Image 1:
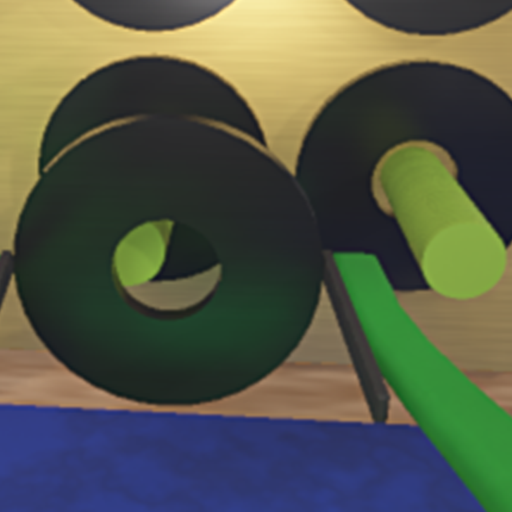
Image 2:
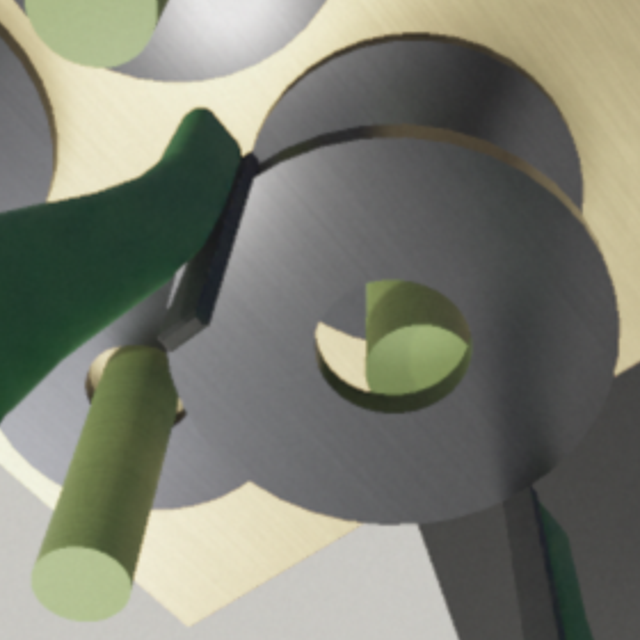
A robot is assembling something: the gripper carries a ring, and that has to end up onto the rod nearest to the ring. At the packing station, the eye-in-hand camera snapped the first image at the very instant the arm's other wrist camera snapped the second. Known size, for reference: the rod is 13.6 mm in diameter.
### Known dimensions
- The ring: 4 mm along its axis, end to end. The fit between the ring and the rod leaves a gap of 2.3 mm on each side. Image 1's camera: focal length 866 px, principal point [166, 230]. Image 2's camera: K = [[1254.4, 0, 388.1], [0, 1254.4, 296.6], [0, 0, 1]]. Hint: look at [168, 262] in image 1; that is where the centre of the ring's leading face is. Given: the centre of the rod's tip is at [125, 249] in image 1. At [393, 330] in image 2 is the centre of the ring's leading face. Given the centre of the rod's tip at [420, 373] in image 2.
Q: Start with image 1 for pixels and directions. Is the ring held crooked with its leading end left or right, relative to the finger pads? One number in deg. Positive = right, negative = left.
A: +5
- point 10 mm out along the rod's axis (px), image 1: [116, 271]
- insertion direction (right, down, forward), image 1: [0.09, -0.34, 0.94]
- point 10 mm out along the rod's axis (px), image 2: [422, 421]
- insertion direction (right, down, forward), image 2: [0.00, -0.51, 0.86]
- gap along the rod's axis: 1 mm
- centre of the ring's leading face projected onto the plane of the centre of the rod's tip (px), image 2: [393, 324]
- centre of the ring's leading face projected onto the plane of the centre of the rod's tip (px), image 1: [168, 259]
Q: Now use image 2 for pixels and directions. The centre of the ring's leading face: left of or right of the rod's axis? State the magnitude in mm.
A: left, 3 mm
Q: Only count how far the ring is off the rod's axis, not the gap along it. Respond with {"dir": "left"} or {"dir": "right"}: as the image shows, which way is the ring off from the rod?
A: {"dir": "left"}
